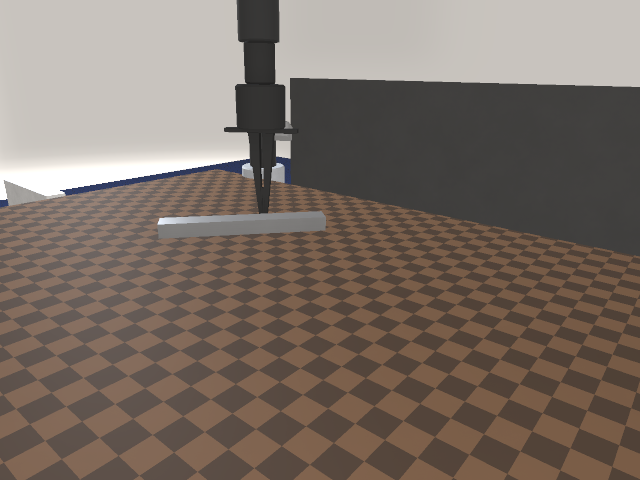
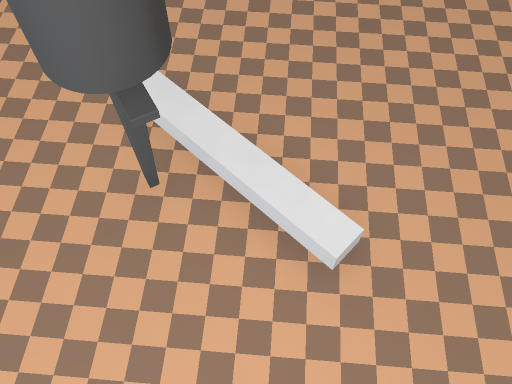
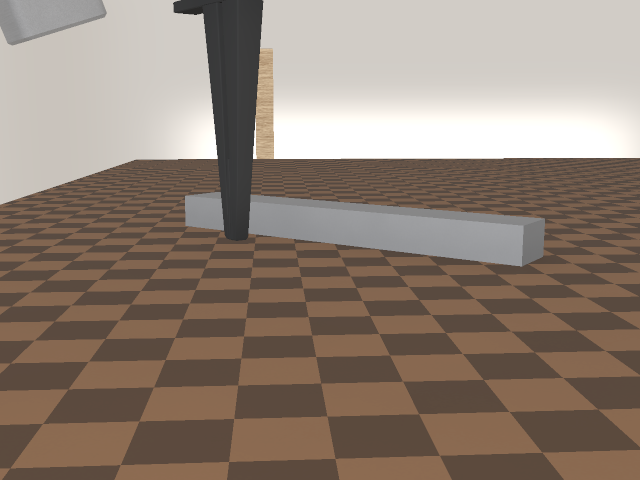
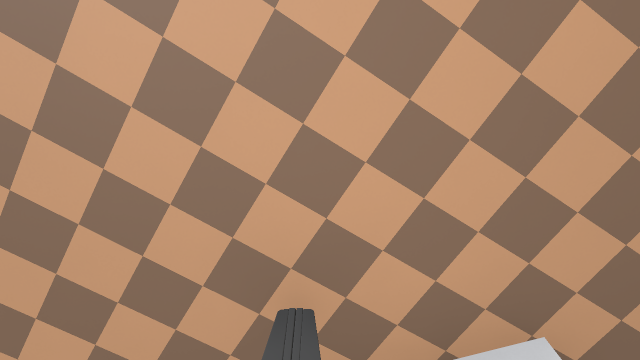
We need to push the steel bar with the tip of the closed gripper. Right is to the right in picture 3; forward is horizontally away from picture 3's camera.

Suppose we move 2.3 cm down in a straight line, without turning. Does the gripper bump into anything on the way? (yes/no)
yes
